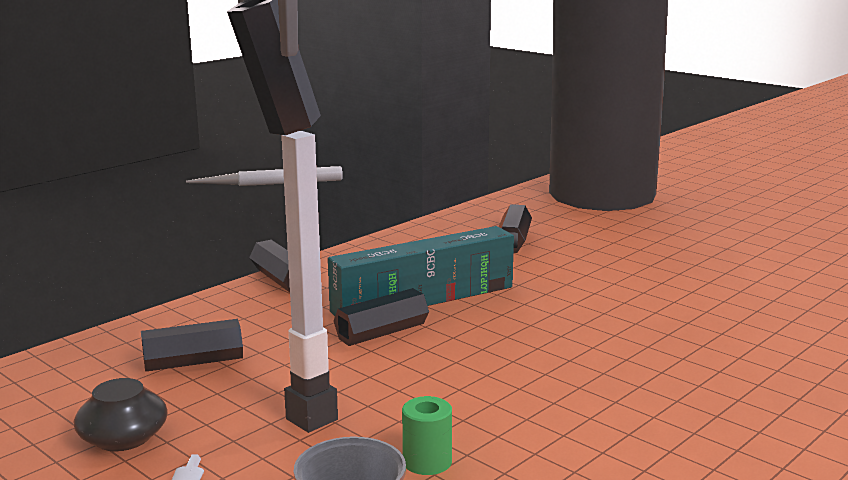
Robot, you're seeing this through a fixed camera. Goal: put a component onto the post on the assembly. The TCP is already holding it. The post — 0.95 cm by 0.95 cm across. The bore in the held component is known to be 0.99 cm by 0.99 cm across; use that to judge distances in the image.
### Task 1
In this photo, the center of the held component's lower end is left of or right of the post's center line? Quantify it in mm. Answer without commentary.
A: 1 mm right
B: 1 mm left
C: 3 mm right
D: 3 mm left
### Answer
B
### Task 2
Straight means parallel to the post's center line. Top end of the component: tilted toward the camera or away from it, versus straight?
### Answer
Toward
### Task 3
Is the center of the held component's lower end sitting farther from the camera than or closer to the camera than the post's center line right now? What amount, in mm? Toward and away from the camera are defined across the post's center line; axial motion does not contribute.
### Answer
Closer, 22 mm
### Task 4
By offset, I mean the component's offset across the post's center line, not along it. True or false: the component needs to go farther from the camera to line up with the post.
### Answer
True
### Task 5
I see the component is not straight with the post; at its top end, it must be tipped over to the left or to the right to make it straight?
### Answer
It must be tipped to the right.
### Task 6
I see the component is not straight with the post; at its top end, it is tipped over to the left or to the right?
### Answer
It is tipped to the left.
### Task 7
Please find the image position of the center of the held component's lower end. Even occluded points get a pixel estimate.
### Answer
(295, 125)
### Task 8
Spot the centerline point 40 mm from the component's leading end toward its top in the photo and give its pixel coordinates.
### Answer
(258, 17)
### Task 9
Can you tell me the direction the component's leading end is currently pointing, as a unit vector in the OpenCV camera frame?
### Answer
[0.26, 0.87, 0.42]
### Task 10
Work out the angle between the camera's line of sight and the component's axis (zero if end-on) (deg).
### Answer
73 degrees
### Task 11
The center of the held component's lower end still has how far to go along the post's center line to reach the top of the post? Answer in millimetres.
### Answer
9 mm
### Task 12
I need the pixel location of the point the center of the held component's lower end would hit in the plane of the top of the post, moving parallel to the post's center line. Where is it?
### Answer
(296, 149)
